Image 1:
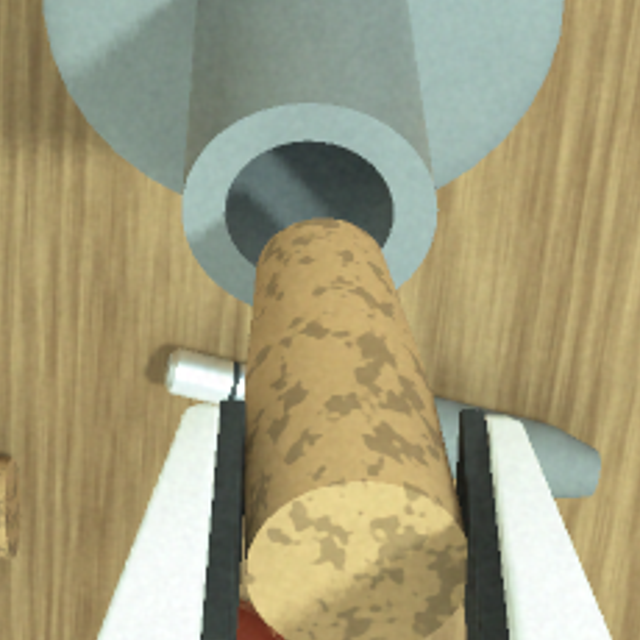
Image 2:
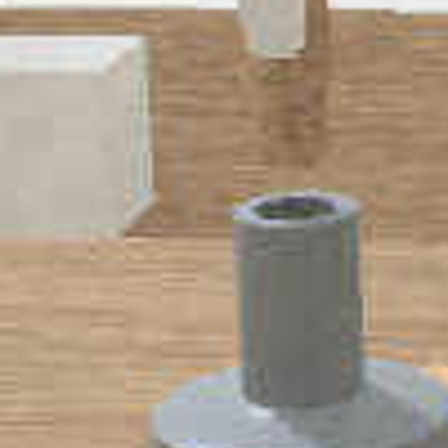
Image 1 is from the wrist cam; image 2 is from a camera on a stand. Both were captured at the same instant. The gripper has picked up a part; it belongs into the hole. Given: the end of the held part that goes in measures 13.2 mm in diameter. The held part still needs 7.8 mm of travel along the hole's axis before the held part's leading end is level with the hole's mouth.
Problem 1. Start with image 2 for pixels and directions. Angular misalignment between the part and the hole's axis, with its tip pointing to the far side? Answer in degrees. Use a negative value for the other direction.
-2.8

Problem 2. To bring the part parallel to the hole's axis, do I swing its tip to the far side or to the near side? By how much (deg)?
far side, 2.8 deg

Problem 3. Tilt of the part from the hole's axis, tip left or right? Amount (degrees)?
0.0 deg

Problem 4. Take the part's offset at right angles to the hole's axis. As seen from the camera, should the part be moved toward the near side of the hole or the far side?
near

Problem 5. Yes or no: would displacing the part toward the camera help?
Yes
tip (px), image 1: (321, 273)
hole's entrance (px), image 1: (309, 213)
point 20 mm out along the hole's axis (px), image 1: (314, 377)
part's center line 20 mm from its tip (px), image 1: (343, 453)
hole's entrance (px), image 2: (295, 208)
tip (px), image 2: (294, 161)
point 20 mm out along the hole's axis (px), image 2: (290, 91)
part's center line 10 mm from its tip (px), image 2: (291, 102)
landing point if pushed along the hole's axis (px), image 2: (296, 207)
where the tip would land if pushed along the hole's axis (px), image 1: (318, 213)
